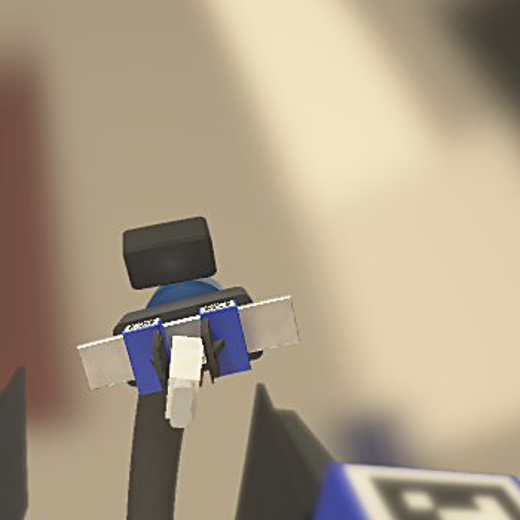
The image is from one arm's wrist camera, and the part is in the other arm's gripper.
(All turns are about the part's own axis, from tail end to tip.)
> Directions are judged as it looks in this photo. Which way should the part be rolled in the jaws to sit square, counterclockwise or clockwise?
Counterclockwise
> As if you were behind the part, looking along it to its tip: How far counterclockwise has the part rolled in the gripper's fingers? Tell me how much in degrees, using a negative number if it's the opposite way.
20
